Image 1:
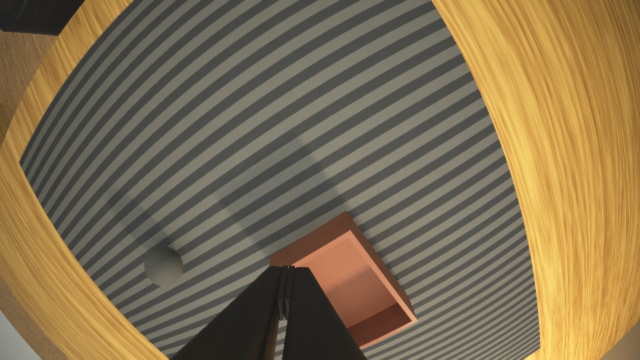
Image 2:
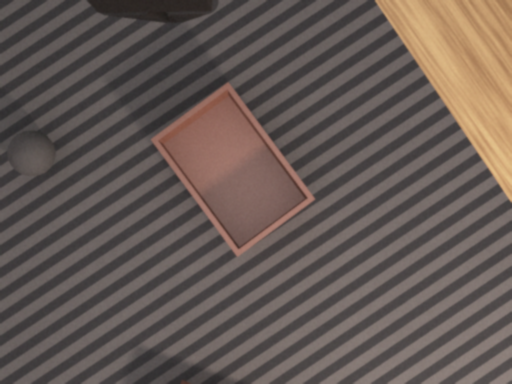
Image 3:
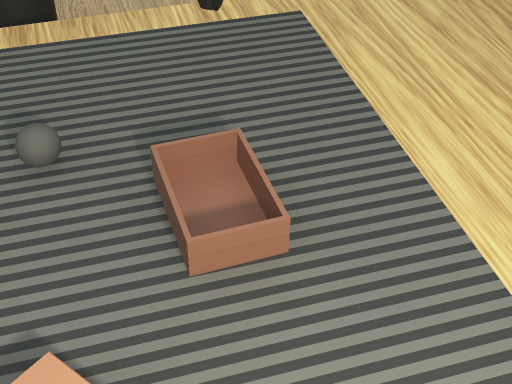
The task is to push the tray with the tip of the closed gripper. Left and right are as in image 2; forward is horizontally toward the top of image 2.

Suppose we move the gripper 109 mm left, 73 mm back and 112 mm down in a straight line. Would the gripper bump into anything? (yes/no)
yes
